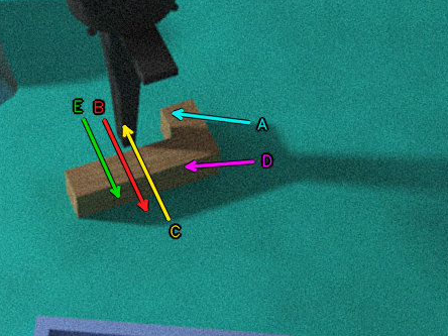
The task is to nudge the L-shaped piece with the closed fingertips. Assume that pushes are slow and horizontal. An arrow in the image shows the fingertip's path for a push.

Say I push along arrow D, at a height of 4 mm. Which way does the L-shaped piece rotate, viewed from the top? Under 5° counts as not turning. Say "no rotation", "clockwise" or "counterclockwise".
no rotation
